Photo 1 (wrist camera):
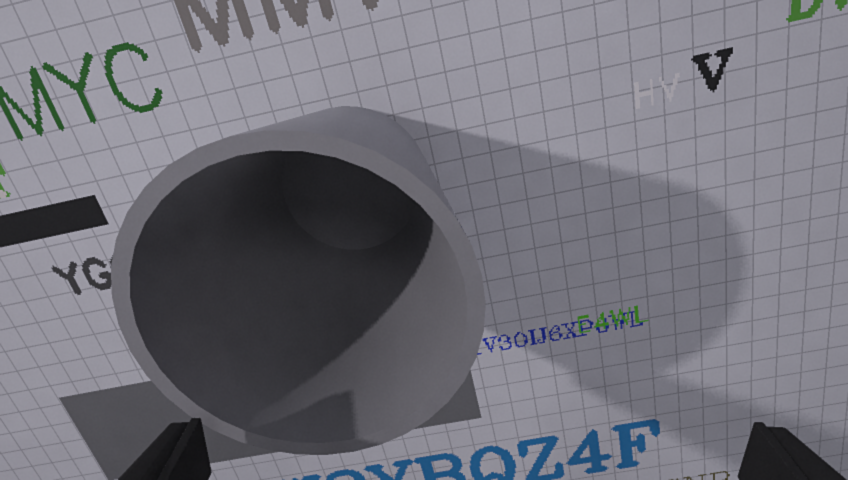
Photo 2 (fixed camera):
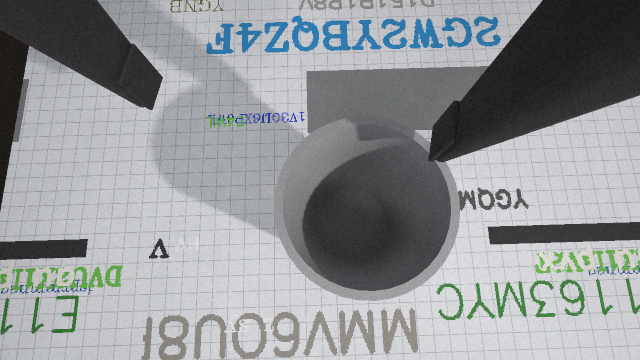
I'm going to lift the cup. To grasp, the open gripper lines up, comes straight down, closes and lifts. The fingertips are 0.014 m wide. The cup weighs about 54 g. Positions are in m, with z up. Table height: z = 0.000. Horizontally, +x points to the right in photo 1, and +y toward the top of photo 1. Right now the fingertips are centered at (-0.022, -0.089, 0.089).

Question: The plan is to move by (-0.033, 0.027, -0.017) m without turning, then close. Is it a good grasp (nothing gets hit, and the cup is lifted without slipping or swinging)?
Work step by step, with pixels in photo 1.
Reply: Open fingertips: (61, 287) and (574, 290)
Their height above the table: 0.072 m
Way in: clear.
The fingers overlap it by 0.009 m from their tips.
Width at the pads: 0.071 m
Once gripped, the pads press on it head-on.
Weight: about 54 g
Center of mass: (333, 229), 0.001 m horizontally from the middle of where it's gripped
The pads can hold that.
Answer: Yes.
